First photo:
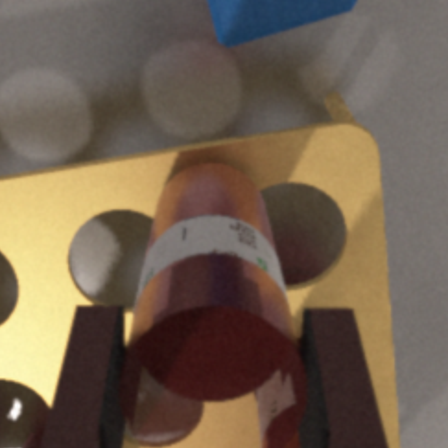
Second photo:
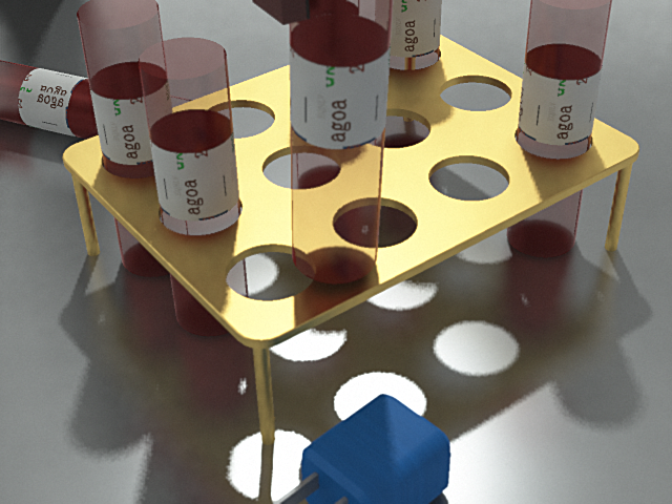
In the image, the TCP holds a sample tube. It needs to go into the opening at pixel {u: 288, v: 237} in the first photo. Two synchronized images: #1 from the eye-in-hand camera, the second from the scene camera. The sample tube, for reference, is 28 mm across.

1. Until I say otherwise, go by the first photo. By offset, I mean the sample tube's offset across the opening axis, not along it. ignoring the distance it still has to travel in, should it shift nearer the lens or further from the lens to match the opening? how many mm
further from the lens, 9.3 mm

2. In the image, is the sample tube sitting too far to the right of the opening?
No

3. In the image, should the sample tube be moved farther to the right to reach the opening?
Yes

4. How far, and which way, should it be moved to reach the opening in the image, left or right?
19.3 mm right

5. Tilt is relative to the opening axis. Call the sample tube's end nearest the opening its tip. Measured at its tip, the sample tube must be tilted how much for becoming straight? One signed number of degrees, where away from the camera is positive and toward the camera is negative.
-5°
